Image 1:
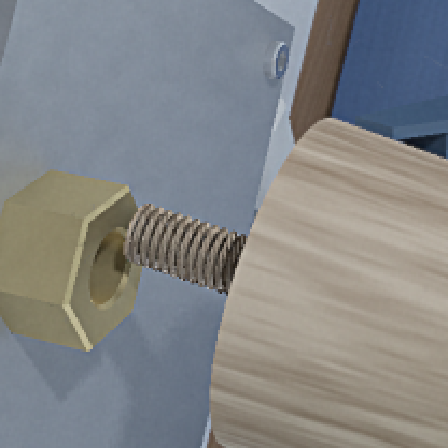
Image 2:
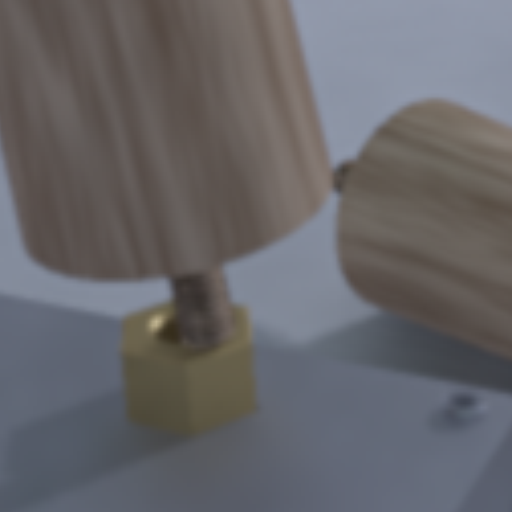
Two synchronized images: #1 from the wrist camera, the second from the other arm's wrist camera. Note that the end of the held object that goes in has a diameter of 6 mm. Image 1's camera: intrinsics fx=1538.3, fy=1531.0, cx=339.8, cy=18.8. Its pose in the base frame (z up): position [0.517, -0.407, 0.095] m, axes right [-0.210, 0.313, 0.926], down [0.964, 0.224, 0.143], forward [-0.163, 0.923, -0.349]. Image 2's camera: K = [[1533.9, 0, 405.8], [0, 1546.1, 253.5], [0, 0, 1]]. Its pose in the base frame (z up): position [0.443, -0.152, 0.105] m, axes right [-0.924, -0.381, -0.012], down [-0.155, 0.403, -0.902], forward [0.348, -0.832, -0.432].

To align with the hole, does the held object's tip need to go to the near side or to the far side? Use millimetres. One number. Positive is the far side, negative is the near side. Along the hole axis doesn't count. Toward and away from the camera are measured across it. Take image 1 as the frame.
-1.7
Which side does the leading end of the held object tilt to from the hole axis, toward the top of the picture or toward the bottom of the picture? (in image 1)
up
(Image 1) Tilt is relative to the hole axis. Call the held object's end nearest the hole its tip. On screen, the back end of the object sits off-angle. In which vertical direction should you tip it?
Up
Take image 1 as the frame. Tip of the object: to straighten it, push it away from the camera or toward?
Away
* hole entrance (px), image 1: [111, 268]
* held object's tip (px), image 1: [137, 232]
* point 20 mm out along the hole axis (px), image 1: [307, 313]
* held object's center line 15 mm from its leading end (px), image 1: [282, 280]
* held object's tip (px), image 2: [209, 332]
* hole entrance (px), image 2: [186, 326]
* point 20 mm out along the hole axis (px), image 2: [171, 149]
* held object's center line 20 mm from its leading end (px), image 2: [168, 158]
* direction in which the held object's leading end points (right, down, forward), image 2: [0.14, 0.87, 0.47]
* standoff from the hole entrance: 0.9 mm
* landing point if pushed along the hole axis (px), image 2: [209, 339]
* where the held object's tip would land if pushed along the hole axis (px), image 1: [129, 230]
